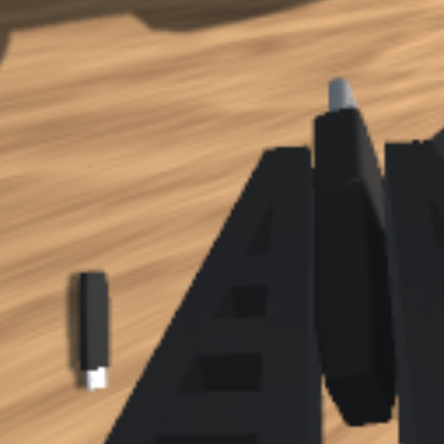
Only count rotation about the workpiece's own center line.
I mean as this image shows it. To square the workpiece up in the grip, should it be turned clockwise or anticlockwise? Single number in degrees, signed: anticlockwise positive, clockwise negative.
-14
